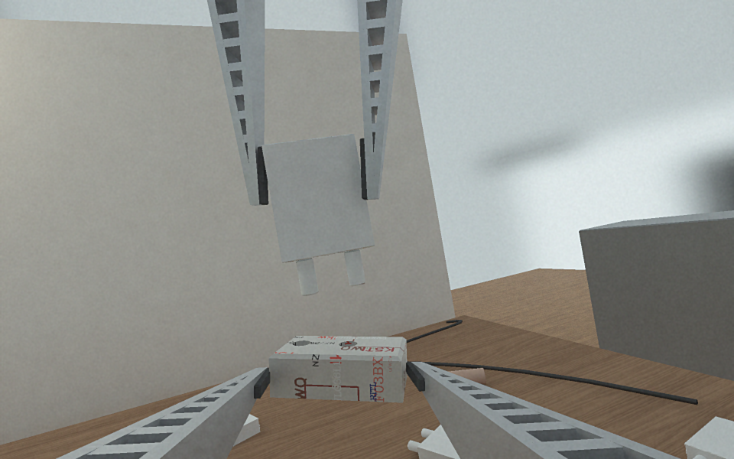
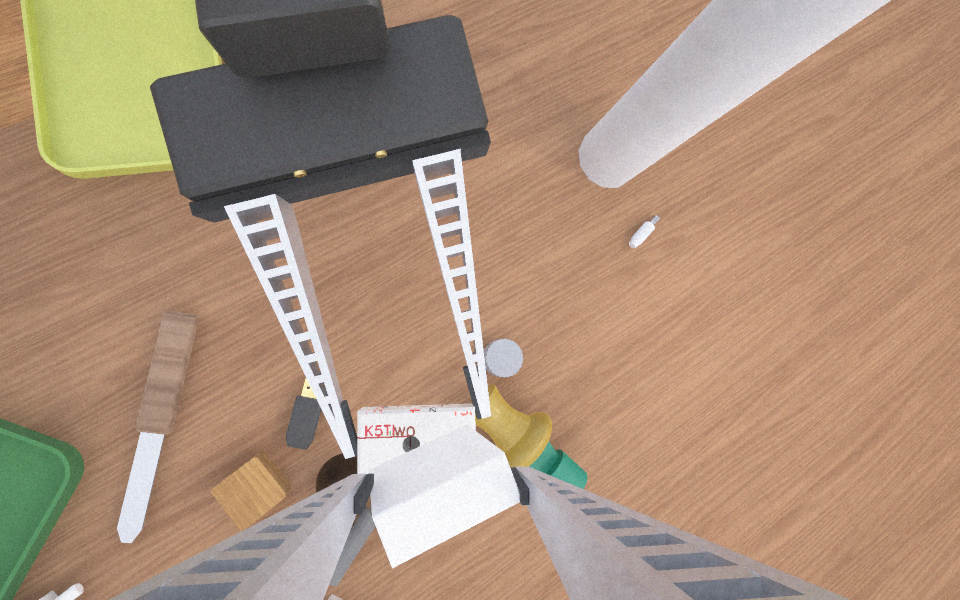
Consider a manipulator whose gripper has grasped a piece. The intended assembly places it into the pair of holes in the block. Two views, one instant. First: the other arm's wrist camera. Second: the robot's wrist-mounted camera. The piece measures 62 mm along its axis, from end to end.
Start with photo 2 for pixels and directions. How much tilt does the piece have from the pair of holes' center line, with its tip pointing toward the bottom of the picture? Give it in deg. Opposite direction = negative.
-1
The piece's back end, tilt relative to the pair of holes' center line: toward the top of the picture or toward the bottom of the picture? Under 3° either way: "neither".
neither
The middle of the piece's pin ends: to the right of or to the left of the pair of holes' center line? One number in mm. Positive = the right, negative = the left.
-5.0
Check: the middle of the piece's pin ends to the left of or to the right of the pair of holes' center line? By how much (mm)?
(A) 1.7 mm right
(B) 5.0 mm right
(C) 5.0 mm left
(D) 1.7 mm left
C
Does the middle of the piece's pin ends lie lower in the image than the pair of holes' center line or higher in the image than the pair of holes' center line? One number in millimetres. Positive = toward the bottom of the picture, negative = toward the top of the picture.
+0.2
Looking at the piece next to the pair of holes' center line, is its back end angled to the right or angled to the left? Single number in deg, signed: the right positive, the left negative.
+9
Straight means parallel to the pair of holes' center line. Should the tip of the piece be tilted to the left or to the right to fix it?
The tip should be tilted to the right.
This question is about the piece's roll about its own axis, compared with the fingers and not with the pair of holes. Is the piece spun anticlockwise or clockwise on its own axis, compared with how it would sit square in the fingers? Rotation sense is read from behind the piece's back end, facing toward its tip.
anticlockwise
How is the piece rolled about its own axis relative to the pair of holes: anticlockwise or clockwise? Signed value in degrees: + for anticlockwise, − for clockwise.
+21
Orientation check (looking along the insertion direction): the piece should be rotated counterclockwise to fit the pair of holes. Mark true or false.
False
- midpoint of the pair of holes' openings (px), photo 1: (324, 343)
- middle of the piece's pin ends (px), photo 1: (334, 289)
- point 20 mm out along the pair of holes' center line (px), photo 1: (322, 294)
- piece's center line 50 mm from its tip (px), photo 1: (313, 171)
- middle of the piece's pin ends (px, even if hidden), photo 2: (421, 455)
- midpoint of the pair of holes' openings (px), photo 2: (434, 444)
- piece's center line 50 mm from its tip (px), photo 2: (443, 495)
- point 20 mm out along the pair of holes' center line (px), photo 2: (434, 453)
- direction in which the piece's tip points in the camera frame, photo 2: [-0.24, 0.09, 0.97]
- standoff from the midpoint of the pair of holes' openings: 22.1 mm
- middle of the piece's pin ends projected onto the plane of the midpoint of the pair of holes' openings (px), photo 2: (422, 444)
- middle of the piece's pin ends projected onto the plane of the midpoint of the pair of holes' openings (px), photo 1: (336, 343)
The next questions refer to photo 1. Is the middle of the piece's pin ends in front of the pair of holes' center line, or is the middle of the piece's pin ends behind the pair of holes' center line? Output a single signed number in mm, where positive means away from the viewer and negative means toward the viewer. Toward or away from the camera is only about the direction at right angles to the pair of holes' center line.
-1.3
